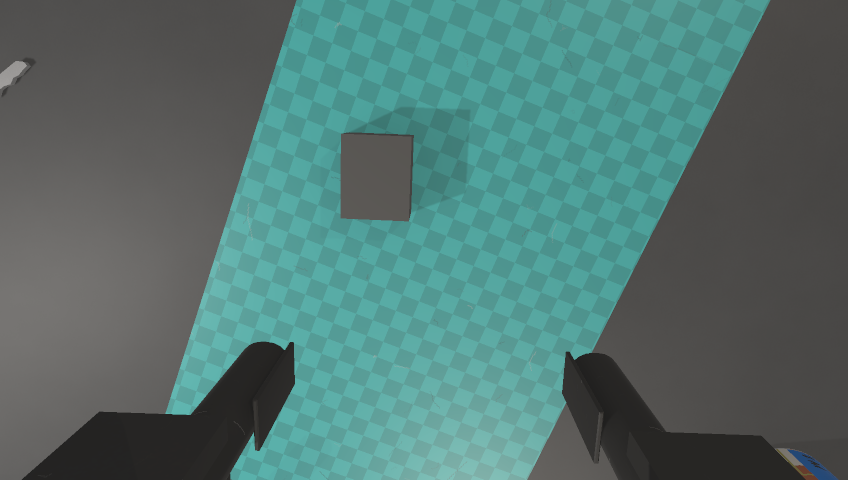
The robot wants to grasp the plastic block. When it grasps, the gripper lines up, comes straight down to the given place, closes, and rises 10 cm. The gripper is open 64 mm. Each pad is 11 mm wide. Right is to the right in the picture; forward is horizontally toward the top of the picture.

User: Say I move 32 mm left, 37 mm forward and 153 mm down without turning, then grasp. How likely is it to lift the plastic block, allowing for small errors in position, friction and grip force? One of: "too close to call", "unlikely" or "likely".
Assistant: likely

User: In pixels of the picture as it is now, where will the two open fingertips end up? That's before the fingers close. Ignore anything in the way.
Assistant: (306, 159) and (433, 162)

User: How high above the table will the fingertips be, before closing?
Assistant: 13 mm

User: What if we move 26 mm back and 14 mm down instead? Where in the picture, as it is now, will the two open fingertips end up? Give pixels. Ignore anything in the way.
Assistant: (312, 425) and (546, 434)

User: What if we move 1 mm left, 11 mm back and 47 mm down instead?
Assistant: (330, 331) and (525, 337)

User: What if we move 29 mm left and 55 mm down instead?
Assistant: (250, 290) and (439, 296)

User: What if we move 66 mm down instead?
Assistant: (342, 280) and (520, 286)
